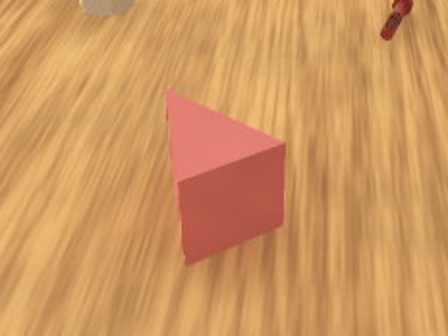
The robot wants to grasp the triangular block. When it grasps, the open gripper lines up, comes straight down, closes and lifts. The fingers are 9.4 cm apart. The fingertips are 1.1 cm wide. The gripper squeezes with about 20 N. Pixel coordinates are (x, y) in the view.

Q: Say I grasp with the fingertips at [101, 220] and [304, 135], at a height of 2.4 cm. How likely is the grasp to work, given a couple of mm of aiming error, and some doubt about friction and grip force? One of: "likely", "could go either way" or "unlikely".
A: likely
